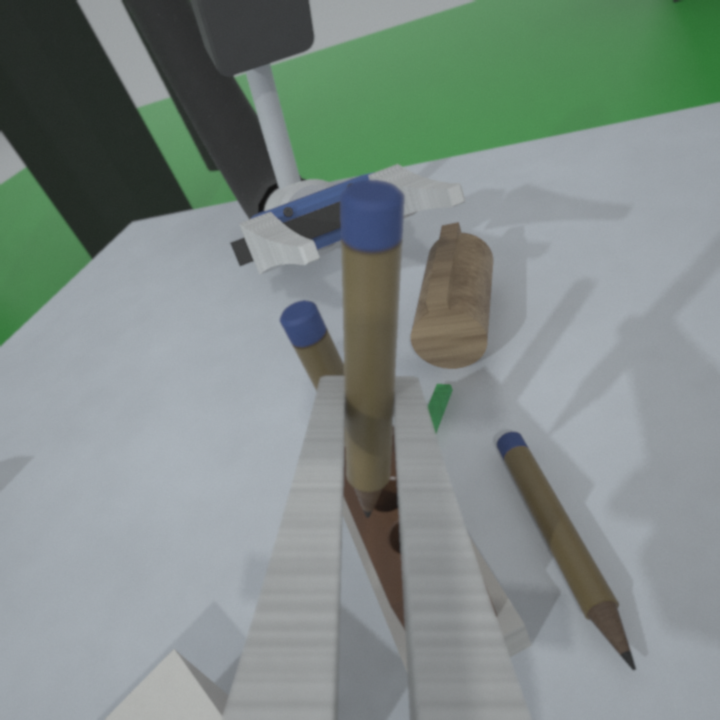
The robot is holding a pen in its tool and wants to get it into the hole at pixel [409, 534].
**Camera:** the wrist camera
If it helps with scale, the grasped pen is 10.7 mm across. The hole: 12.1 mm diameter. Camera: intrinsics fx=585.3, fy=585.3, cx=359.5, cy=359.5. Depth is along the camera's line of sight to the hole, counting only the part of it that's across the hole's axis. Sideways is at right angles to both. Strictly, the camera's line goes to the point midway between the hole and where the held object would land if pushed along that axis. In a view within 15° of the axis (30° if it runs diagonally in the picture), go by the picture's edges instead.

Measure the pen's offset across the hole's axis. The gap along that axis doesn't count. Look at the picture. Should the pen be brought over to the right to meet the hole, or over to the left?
right

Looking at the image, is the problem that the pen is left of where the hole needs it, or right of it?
It's left of it.

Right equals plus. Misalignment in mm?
-8 mm

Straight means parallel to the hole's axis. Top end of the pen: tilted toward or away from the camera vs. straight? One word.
toward

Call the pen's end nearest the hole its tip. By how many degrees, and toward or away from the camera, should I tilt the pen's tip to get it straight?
7.8 degrees, toward the camera.

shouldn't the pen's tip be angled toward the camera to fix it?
yes

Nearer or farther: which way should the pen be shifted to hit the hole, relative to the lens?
Farther

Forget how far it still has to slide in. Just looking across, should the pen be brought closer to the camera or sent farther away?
farther away

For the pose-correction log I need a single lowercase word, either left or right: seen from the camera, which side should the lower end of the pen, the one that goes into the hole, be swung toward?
right

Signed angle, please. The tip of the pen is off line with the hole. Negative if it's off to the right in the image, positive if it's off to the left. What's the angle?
17.3°

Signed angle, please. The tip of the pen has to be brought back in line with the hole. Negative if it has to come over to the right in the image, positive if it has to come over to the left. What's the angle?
-17.3°
